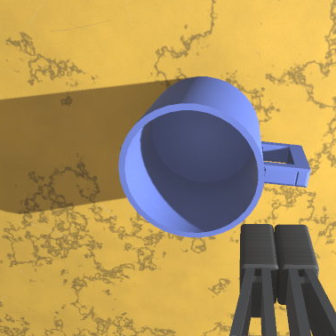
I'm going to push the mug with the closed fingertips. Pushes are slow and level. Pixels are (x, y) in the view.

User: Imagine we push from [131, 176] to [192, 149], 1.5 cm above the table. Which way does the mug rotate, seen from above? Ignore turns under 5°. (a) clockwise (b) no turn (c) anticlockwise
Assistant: b
